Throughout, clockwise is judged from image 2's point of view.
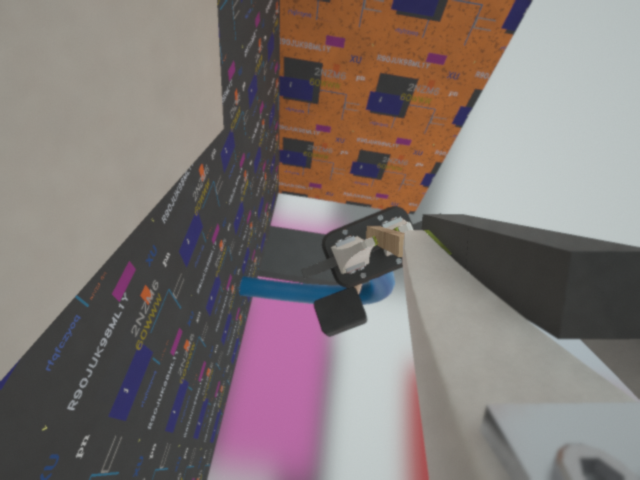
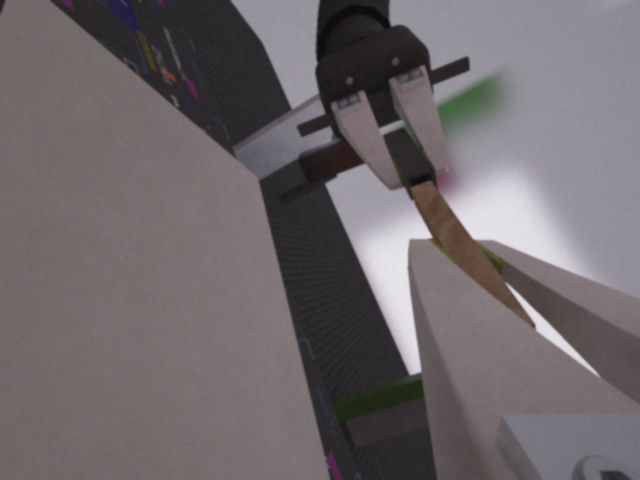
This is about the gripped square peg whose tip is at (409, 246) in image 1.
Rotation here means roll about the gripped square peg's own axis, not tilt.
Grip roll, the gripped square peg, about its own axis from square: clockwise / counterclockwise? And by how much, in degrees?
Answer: 23 degrees counterclockwise
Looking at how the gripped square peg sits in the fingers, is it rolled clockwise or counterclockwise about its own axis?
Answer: Counterclockwise
